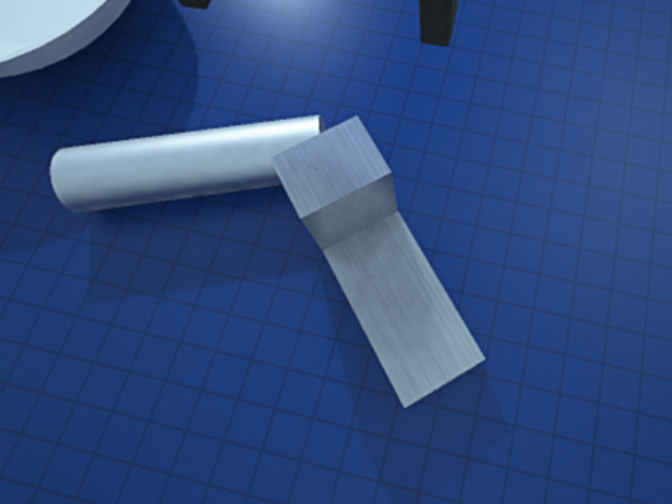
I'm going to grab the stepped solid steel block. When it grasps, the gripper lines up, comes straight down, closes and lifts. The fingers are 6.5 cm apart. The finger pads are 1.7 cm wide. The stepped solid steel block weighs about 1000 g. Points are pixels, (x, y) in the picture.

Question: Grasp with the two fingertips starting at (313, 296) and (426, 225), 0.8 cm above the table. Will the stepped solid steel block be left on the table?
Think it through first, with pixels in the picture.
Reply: Way in: clear.
The fingers overlap it by 0.9 cm from their tips.
Width at the pads: 4.1 cm
Once gripped, the pads press on it head-on.
Weight: about 1000 g
Center of mass: (367, 242), 0.5 cm horizontally from the middle of where it's gripped
The pads can hold that.
Answer: No
